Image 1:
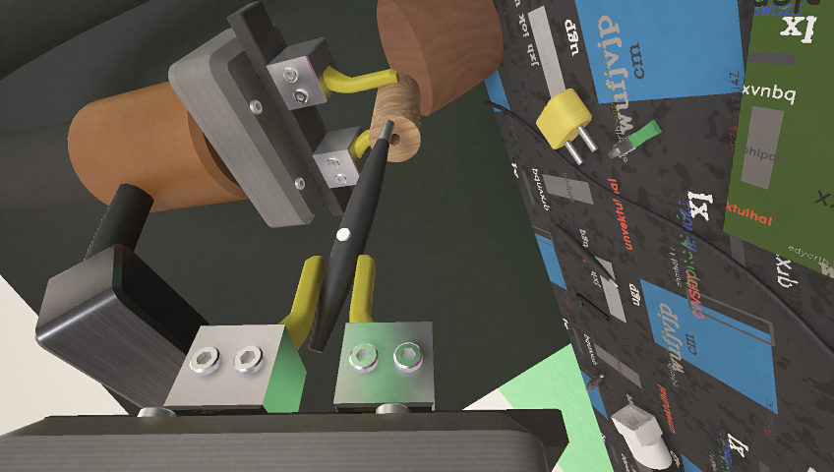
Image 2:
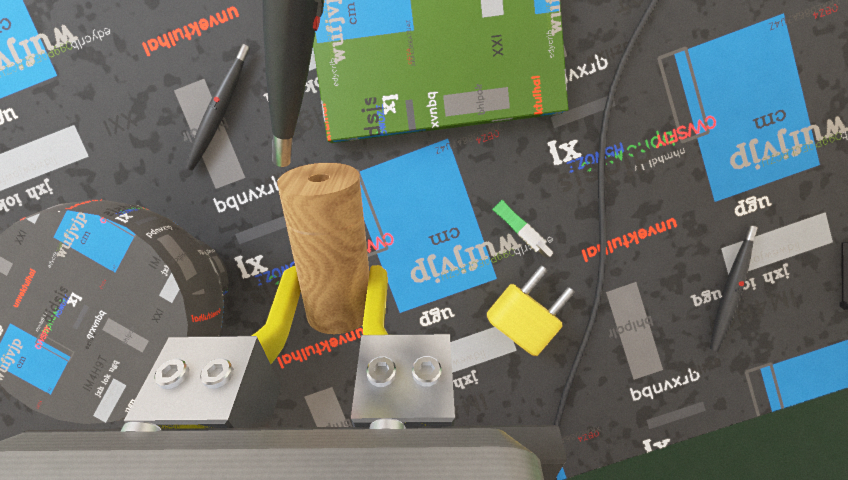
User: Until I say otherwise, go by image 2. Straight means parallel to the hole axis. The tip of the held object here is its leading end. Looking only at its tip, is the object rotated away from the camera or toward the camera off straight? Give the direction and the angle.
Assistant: Away from the camera, 24°

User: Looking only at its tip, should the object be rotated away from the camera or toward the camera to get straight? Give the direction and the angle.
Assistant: Toward the camera, 24°

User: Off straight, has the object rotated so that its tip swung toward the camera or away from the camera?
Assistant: Away from the camera

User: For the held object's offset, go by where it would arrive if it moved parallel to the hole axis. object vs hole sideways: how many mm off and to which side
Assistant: 6.9 mm, left

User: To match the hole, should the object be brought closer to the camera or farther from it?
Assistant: Closer

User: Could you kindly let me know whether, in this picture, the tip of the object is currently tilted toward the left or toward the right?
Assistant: The tip is tilted toward the left.
